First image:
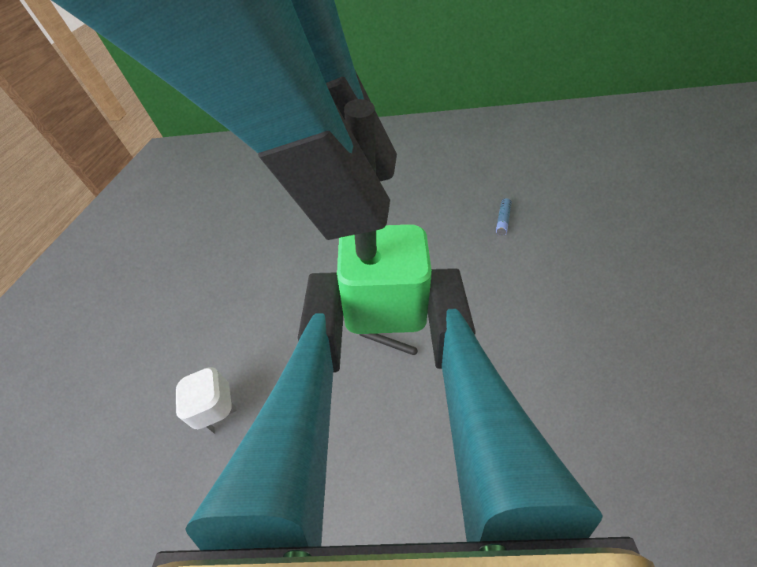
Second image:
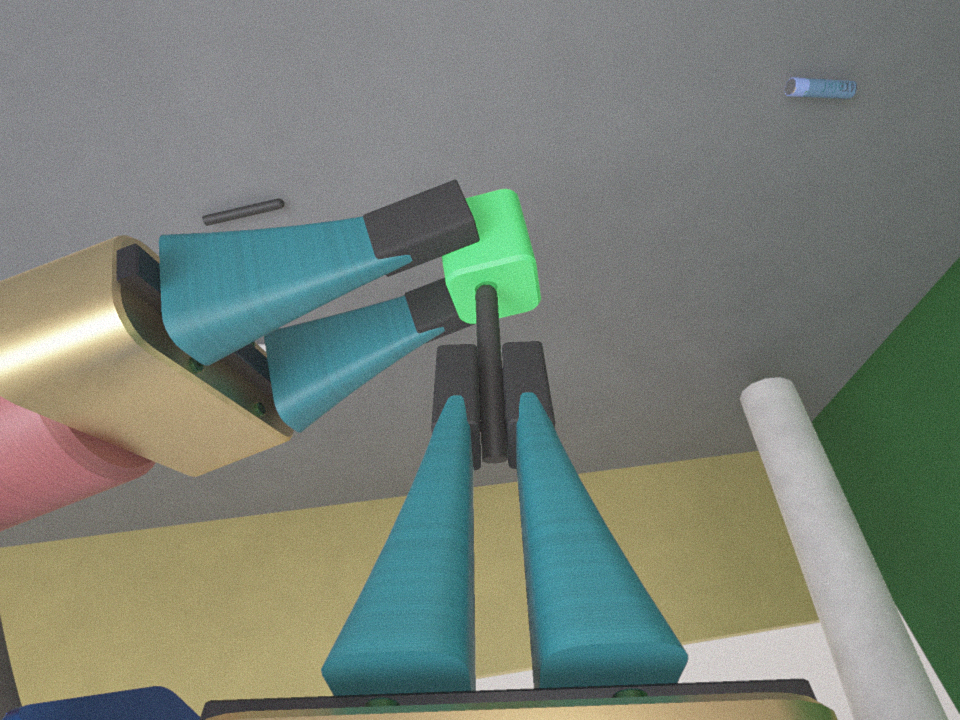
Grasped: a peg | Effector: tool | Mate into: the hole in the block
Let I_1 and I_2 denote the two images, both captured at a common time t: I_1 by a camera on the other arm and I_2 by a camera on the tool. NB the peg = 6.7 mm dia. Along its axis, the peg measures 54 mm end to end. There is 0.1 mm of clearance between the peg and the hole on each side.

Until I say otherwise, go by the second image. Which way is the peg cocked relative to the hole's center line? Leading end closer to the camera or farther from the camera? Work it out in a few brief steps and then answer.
Leading end at (485, 286)
50 mm back along its center line: (494, 446)
If it were straight, that would be at (518, 441)
The difference has a component of 1.9 px farther from the camera
At about 1.3 px/mm, that's 1.9 / 1.3 = 1.5 mm
Its back end leans asin(1.5 / 50) = 2° that way, so its leading end points closer to the camera
Answer: Closer
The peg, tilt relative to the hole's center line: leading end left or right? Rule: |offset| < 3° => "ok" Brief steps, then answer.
Leading end at (485, 286)
50 mm back along its center line: (494, 446)
If it were straight, that would be at (518, 441)
The difference has a component of 24.4 px left
At about 3.86 px/mm, that's 24.4 / 3.86 = 6.3 mm
Its back end leans asin(6.3 / 50) = 7° that way, so its leading end points right
Answer: Right
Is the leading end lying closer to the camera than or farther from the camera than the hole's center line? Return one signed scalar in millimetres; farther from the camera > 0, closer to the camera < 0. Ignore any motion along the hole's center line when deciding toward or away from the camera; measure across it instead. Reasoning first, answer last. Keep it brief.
The second image: leading end at (485, 286), hole at (486, 288)
The first image: leading end at (366, 256), hole at (370, 256)
Let g be the gap along the axis, d the offset away from the second image's camera, and s the offset to the right in the second image
s ≈ 0.0 mm
In the second image it looks -0.6 mm out along the axis: 0.81 g + 0.58 d = -0.6
In the first image it looks -1.3 mm across the axis (right is positive): 1.0 d + 0.09 s = -1.3
Solving: g = 0.2 mm, d = -1.3 mm
Answer: -1.3
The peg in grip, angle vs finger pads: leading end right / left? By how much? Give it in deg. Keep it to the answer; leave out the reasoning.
0°
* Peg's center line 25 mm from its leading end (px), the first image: (363, 201)
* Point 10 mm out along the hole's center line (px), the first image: (369, 233)
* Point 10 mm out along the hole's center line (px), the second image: (491, 315)
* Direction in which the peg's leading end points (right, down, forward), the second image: [-0.04, -0.90, 0.44]
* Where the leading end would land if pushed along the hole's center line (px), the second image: (485, 285)
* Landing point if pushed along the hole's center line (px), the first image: (366, 256)
